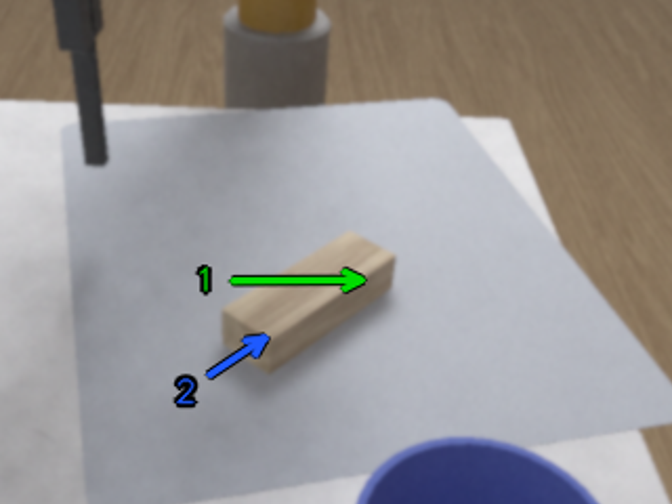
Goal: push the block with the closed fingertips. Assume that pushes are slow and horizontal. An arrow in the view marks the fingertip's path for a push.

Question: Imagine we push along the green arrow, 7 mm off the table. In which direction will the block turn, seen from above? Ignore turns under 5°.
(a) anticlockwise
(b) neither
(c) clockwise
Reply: c
